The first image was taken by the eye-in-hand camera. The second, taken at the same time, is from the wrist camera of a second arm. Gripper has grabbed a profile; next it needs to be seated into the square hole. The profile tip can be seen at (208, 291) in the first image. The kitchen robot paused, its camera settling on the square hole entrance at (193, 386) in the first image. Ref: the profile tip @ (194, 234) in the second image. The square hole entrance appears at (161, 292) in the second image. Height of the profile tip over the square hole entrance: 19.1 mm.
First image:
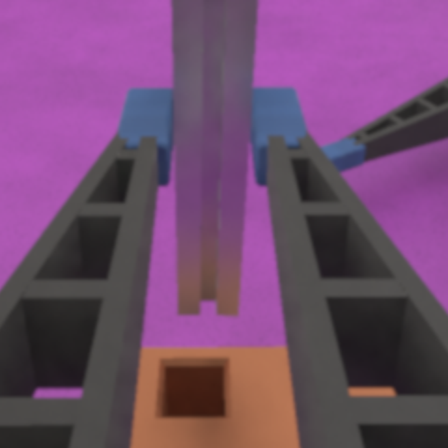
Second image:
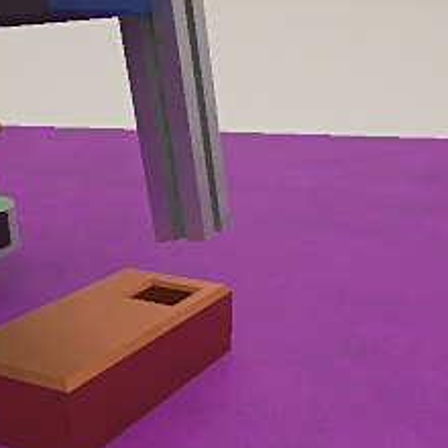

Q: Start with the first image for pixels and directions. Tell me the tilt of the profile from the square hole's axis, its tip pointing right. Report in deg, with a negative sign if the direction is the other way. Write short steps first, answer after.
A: Tip at (208, 291)
50 mm back along its center line: (211, 135)
If it were straight, that would be at (207, 116)
The difference has a component of 3.6 px right
At about 4.63 px/mm, that's 3.6 / 4.63 = 0.8 mm
Its top leans asin(0.8 / 50) = 1° that way, so its tip points left
So: -1

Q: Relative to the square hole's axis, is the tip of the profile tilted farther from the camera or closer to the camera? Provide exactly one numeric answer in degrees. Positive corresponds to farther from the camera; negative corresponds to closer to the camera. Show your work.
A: If it were straight, the profile would be seen about 48° from end-on
It's seen about 39° from end-on
Its top leans 48 - 39 = 9° closer to the camera, so its tip points farther from the camera
So: +9

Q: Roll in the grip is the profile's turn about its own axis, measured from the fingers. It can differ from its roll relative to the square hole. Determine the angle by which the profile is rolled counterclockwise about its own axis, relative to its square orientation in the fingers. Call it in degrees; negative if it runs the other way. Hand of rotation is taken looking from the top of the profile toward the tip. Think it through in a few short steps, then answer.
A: Across its tip, its midline runs from (178, 290) to (237, 291)
Square in the fingers, that would run from (178, 290) to (237, 291)
So it's rolled about 0°
So: 0

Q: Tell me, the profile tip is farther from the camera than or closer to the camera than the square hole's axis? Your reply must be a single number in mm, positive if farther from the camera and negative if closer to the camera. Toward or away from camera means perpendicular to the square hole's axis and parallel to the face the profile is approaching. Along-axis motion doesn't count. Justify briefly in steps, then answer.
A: The first image: tip at (208, 291), square hole at (193, 386)
The second image: tip at (194, 234), square hole at (161, 292)
Let g be the gap along the axis, d the offset away from the first image's camera, and s the offset to the right in the first image
s ≈ 3.9 mm
In the first image it looks 22.2 mm out along the axis: 0.65 g + 0.76 d - 0.01 s = 22.2
In the second image it looks 15.1 mm out along the axis: 0.95 g - 0.16 d - 0.27 s = 15.1
Solving: g = 19.2 mm, d = 12.9 mm
So: +12.9

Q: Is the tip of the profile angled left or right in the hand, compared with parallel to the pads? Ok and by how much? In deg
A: 1 degree left

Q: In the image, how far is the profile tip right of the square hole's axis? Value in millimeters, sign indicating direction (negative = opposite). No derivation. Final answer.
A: +3.9

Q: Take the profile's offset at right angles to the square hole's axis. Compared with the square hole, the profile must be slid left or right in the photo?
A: Left
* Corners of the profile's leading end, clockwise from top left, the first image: (179, 267), (236, 268), (238, 316), (177, 315)
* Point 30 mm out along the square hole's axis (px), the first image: (192, 293)
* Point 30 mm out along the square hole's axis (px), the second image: (158, 185)
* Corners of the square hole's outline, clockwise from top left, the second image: (124, 295), (153, 280), (197, 288), (171, 304)
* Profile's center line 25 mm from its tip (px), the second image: (179, 135)
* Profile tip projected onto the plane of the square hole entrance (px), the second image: (194, 302)
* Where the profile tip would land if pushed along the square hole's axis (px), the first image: (208, 346)

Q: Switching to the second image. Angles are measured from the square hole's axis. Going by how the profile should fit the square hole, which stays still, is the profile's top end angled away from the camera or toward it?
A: The top end is angled 4 degrees away from the camera.
